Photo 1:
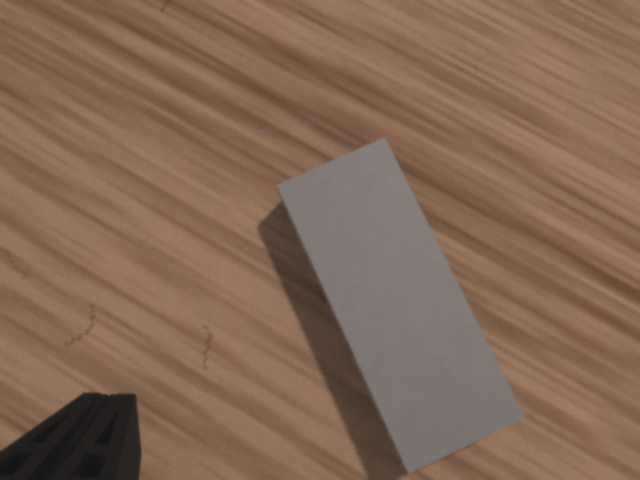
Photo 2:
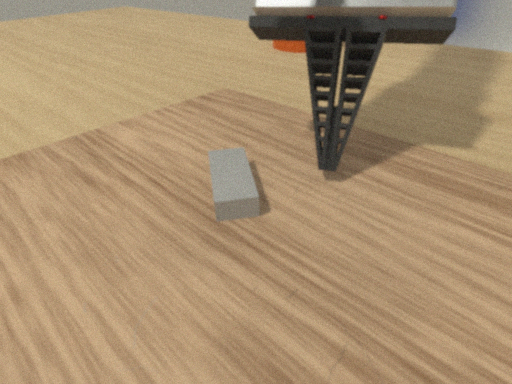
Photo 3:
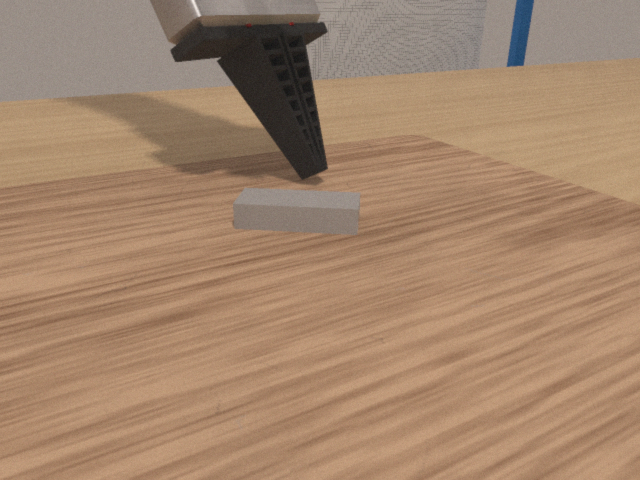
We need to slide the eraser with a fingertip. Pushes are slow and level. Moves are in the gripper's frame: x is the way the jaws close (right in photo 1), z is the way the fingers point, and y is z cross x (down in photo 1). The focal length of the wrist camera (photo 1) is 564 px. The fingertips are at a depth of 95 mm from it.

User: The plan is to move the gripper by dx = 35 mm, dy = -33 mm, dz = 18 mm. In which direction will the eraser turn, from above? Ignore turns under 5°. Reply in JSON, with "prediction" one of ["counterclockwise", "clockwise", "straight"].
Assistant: {"prediction": "clockwise"}
